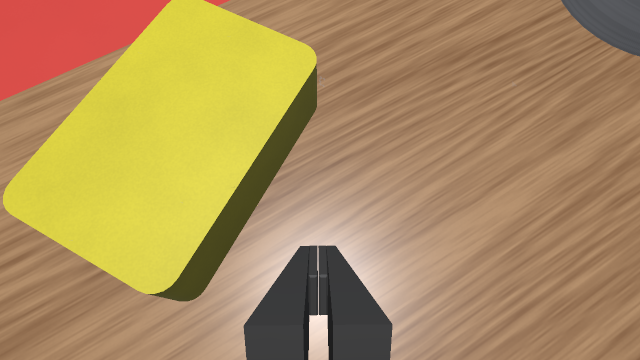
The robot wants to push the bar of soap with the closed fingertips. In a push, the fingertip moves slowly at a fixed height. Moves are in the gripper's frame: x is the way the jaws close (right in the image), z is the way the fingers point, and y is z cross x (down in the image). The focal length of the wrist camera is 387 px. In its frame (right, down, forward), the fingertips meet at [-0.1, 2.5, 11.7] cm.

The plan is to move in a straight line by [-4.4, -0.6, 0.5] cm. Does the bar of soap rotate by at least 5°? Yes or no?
Yes

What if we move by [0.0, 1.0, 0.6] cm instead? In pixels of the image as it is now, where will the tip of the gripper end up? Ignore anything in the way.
[318, 280]

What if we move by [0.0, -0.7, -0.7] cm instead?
[317, 254]

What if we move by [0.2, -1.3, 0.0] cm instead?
[323, 224]

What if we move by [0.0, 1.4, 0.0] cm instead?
[318, 300]
